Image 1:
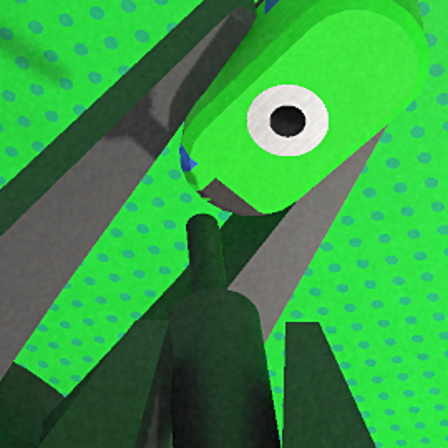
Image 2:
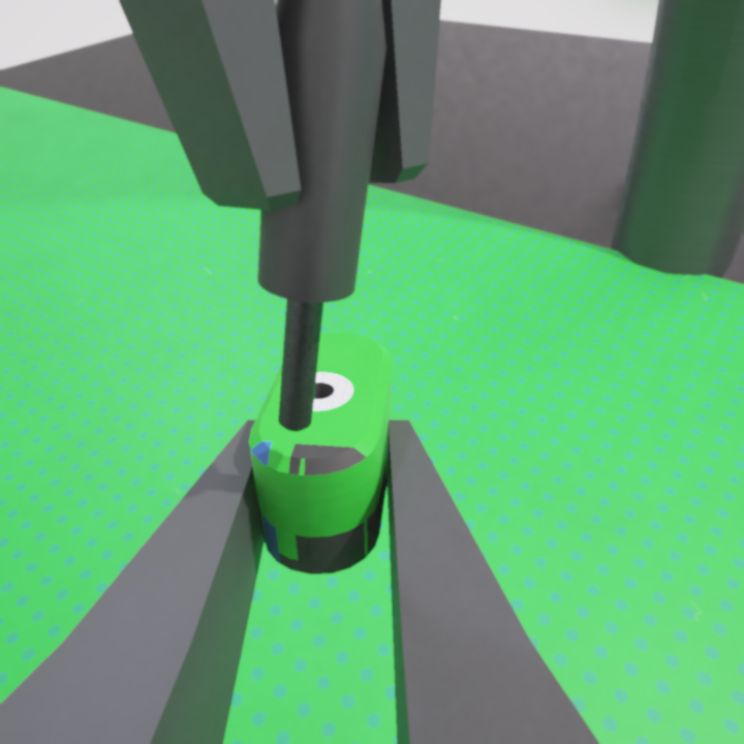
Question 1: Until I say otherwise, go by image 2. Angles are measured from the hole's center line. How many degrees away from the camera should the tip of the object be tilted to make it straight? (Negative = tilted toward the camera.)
1.8°
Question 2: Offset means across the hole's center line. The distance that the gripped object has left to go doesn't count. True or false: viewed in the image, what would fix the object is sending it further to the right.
True
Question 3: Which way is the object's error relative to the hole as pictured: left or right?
Left
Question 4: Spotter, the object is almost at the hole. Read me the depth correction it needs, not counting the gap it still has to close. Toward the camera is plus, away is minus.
-15.0 mm
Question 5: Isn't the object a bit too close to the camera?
Yes
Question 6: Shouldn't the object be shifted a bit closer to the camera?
No
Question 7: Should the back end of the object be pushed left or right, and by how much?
Left, 8.6°
